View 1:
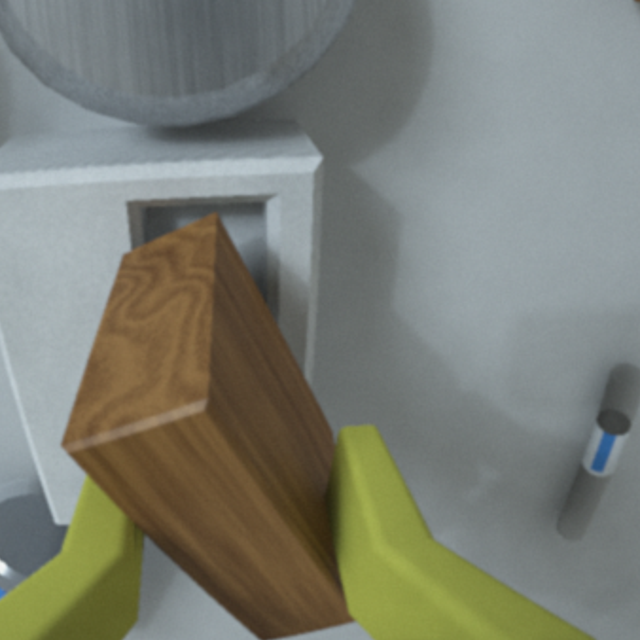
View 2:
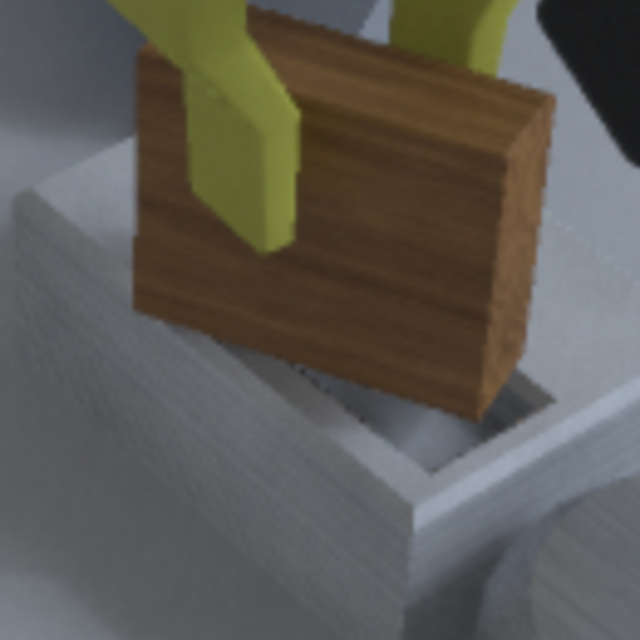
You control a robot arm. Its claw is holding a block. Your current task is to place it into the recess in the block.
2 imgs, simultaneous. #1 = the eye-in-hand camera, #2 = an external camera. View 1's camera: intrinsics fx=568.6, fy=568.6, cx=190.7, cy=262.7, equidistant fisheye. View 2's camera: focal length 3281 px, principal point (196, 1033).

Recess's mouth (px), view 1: (210, 354)
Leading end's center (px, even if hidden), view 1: (239, 351)
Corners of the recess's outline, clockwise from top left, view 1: (139, 211), (268, 205), (264, 459), (166, 462)
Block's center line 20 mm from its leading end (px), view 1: (241, 430)
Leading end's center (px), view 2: (327, 336)
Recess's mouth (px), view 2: (349, 322)
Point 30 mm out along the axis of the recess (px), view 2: (362, 152)
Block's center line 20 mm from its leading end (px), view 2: (335, 219)
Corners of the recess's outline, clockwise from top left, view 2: (167, 248), (275, 192), (538, 399), (428, 462)
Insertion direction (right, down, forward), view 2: [-0.02, 0.60, 0.80]
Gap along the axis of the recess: 1.2 mm
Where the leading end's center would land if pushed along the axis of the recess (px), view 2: (326, 342)
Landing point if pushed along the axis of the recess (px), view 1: (239, 347)

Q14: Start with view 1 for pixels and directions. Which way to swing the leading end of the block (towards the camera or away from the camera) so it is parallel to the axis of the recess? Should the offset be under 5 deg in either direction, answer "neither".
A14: neither

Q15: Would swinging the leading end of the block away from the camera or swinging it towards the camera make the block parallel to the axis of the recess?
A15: Away

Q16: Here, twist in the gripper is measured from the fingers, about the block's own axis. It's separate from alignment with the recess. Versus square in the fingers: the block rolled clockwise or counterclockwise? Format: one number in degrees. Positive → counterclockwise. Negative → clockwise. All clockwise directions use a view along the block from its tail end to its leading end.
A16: 28

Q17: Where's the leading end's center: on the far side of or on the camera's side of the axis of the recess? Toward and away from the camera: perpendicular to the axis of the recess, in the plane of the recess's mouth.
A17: Camera's side

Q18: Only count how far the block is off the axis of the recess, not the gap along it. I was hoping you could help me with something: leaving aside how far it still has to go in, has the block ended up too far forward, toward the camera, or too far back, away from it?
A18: forward

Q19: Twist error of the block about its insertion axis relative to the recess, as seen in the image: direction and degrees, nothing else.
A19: counterclockwise 24°

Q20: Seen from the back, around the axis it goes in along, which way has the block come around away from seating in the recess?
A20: Counterclockwise

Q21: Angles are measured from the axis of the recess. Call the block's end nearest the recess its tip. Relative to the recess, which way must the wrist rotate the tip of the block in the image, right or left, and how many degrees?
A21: Left, 2 degrees

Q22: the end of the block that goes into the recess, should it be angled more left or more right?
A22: left

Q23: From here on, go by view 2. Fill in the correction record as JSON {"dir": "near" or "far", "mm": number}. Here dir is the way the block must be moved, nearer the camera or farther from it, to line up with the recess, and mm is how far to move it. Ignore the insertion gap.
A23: {"dir": "far", "mm": 4.6}
